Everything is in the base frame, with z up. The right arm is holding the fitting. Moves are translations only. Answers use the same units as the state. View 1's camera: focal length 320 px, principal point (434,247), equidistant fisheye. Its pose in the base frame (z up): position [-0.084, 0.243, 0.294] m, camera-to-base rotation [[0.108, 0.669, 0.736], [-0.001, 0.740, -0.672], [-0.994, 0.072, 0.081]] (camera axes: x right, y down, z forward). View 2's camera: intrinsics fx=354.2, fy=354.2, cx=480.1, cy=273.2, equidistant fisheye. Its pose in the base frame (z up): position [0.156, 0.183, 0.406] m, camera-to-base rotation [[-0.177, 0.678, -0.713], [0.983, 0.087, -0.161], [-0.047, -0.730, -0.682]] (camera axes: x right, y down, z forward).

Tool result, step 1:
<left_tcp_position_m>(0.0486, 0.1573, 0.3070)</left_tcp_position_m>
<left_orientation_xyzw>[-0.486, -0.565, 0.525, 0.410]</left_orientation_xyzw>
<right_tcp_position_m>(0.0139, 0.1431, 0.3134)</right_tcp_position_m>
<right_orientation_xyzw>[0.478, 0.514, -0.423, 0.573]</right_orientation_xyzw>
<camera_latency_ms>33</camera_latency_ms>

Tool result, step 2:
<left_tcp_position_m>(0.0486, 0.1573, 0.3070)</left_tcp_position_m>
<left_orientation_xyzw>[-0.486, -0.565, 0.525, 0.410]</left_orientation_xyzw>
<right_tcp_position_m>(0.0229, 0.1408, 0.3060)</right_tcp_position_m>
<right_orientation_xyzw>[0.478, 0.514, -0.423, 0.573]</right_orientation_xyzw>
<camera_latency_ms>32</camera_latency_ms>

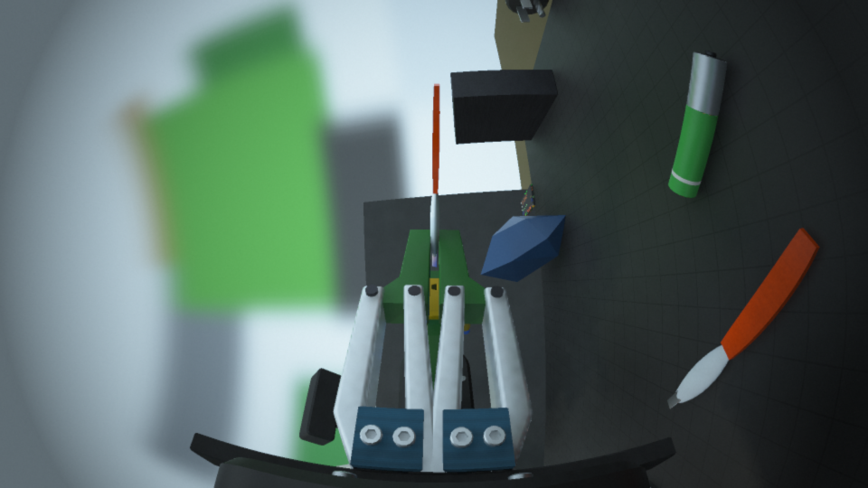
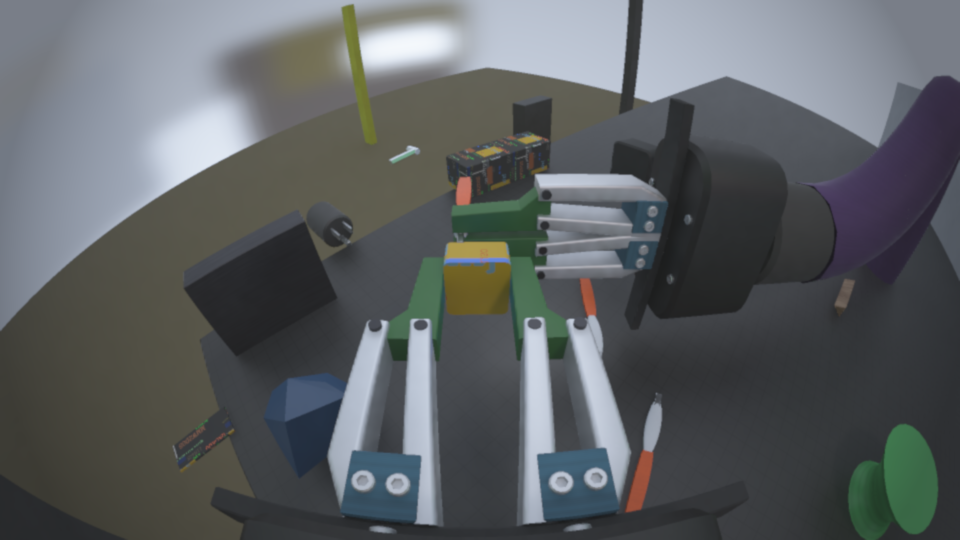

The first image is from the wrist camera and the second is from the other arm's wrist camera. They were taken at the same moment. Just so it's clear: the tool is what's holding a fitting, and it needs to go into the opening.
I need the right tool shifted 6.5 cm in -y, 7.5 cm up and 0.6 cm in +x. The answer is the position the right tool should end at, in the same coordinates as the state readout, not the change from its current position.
(0.0289, 0.0758, 0.3810)

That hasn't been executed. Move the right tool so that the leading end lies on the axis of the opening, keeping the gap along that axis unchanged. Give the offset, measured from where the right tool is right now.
(-0.0005, 0.0024, 0.0000)
